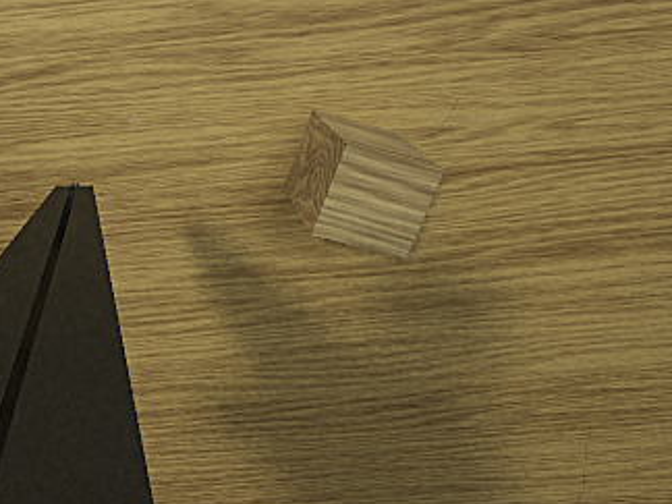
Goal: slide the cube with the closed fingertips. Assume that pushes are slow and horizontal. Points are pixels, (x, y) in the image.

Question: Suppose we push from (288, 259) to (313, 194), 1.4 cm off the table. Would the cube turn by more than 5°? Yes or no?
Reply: Yes
